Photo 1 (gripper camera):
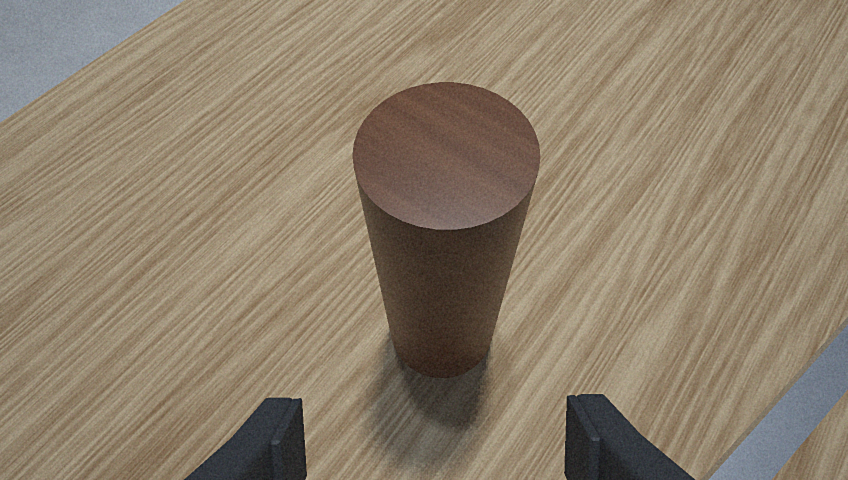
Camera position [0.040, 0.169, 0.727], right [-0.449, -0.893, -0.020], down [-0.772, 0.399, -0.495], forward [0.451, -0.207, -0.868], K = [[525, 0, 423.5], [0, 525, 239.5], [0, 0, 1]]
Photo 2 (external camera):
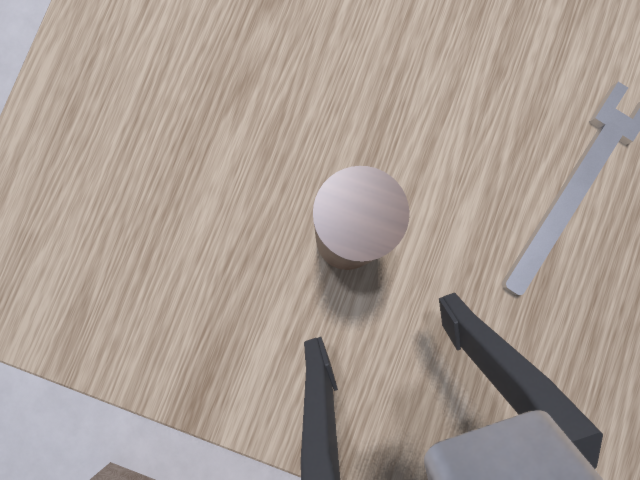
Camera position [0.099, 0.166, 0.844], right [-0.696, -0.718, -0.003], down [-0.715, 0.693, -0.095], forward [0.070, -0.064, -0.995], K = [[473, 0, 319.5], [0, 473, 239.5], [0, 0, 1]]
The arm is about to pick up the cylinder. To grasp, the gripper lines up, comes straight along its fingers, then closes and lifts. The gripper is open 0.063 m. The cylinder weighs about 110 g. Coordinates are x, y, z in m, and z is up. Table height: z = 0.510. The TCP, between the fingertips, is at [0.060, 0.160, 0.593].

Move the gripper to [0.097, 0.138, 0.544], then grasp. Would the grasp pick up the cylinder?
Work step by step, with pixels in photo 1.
Open fingertips: [355, 334] and [528, 332]
Their height above the table: 0.034 m
Way in: clear.
The fingers overlap it by 0.023 m from their tips.
Width at the pads: 0.040 m
Once gripped, the pads press on it about 20° from head-on.
Weight: about 110 g
Center of mass: [443, 264]
The pads can hold that.
Answer: Yes.
